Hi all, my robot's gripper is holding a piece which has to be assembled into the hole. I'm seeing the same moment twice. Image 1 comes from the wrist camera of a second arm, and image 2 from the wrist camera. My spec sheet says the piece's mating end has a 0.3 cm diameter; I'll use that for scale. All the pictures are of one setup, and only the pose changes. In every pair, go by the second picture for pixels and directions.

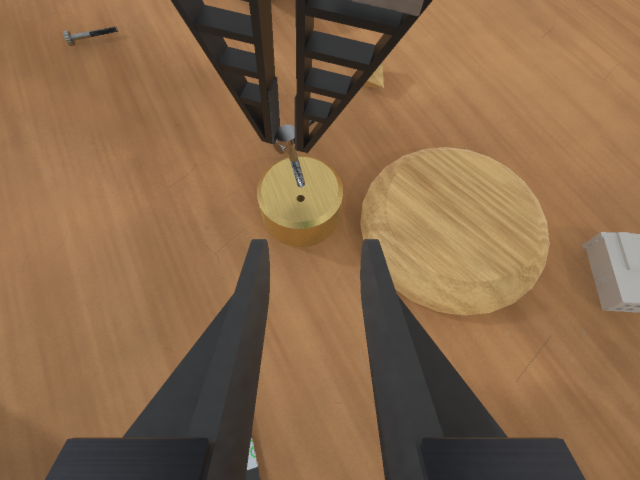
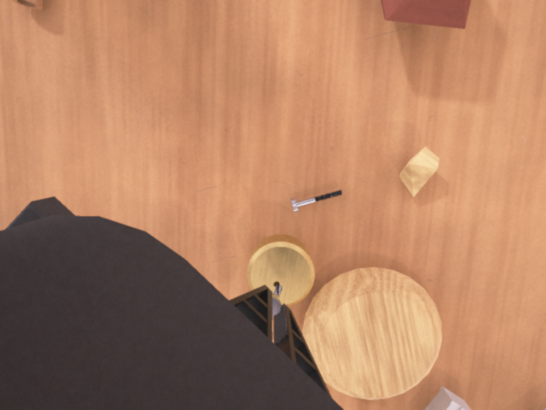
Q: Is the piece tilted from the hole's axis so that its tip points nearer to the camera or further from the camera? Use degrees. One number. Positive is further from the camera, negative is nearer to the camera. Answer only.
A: 7
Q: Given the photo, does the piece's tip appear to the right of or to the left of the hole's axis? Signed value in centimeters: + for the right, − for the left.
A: 0.1
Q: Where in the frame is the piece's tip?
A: (279, 287)

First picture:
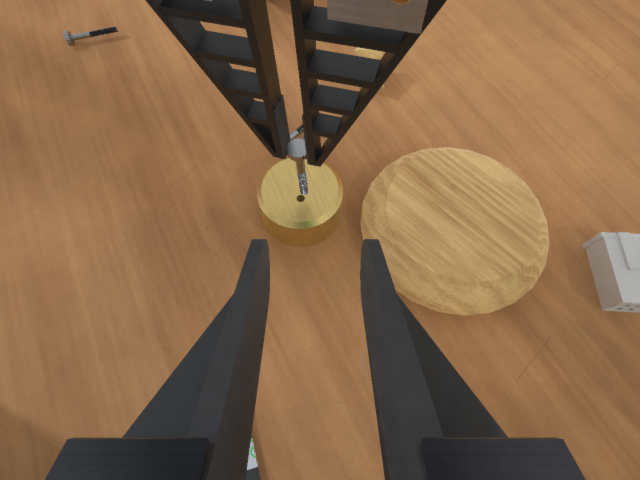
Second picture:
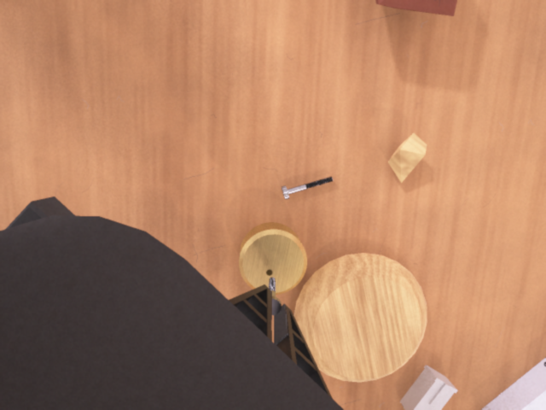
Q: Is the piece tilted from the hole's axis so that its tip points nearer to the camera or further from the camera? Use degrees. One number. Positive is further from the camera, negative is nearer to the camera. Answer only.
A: 0
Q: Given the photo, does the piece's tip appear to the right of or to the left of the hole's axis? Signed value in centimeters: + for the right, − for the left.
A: 0.1
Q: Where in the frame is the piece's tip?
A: (272, 279)

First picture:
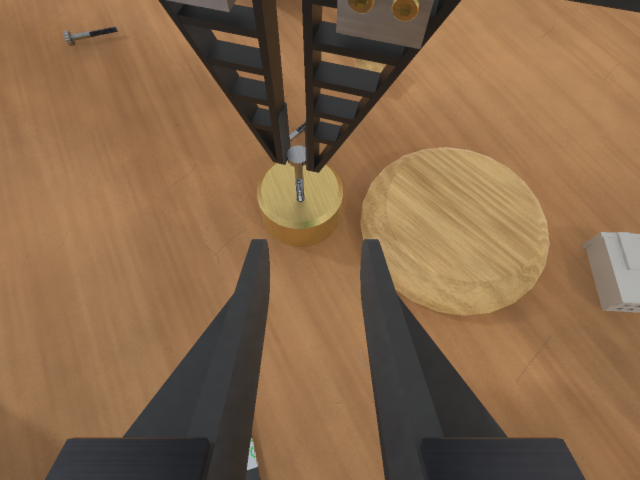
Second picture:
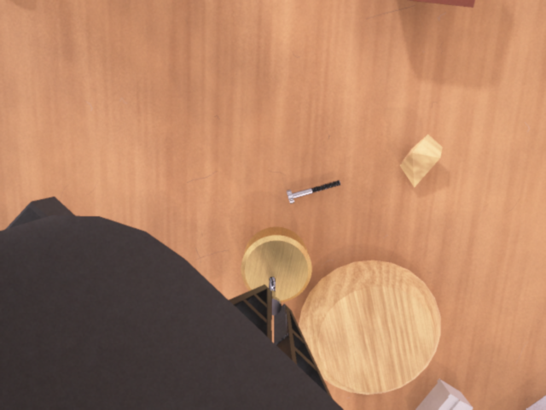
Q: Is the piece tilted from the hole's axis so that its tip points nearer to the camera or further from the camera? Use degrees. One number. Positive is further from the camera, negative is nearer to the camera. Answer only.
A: 0
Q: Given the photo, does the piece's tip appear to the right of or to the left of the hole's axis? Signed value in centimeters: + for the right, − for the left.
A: 0.0
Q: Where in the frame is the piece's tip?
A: (272, 279)

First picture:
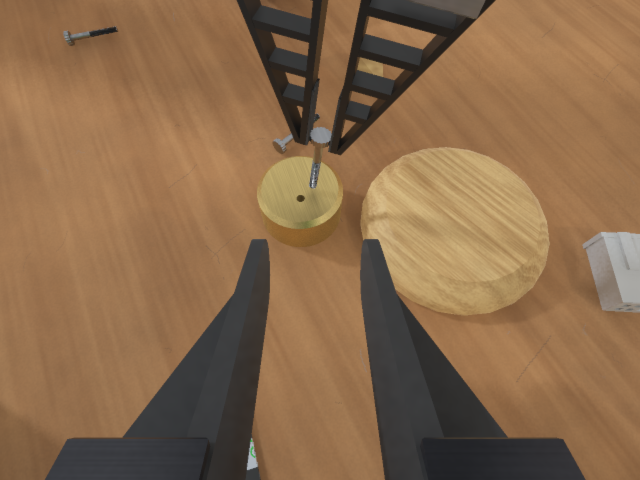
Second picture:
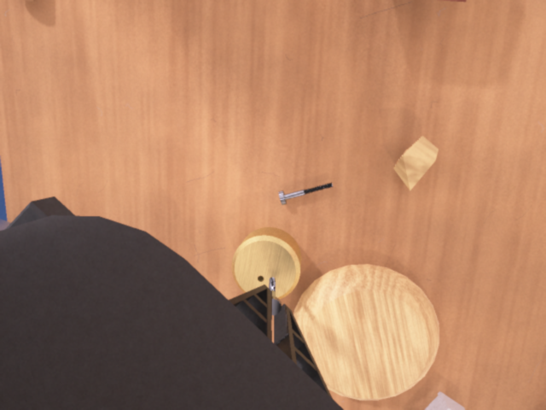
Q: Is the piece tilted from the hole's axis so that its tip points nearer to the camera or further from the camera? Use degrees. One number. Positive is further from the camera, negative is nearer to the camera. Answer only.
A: 3
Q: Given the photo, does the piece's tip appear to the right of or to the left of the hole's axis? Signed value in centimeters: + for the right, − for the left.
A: 0.5
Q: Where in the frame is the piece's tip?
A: (272, 279)

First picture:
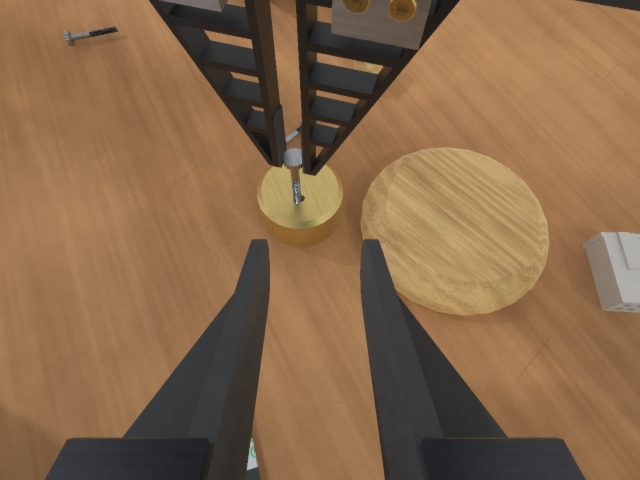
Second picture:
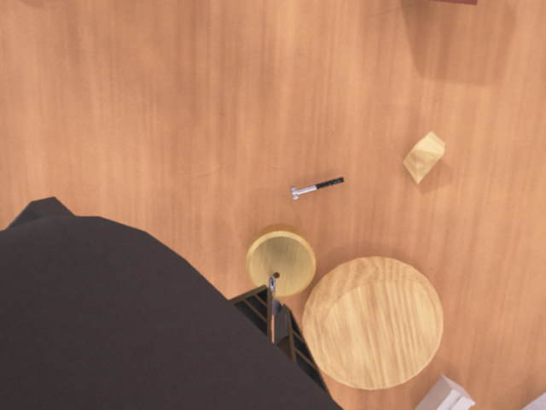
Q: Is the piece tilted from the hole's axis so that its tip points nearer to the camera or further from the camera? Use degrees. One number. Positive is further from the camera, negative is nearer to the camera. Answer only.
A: 0
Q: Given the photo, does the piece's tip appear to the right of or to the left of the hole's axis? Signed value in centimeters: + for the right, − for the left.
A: -0.2
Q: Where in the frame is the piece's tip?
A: (272, 279)

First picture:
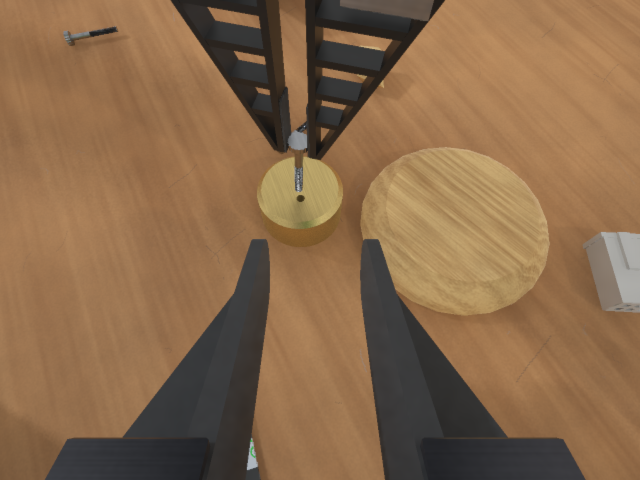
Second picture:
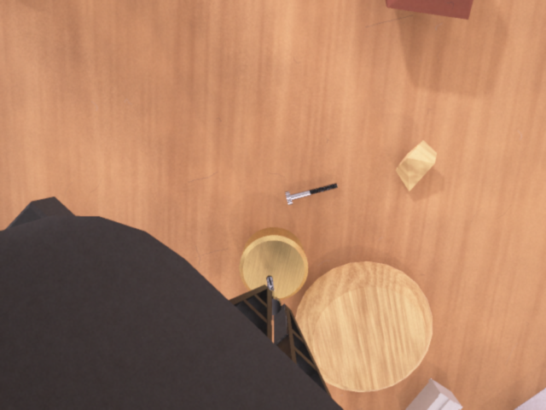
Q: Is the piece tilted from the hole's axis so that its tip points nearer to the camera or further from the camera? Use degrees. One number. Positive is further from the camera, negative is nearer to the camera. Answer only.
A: 0
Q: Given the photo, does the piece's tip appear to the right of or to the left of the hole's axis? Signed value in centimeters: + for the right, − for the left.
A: 0.0
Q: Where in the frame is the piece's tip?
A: (269, 279)
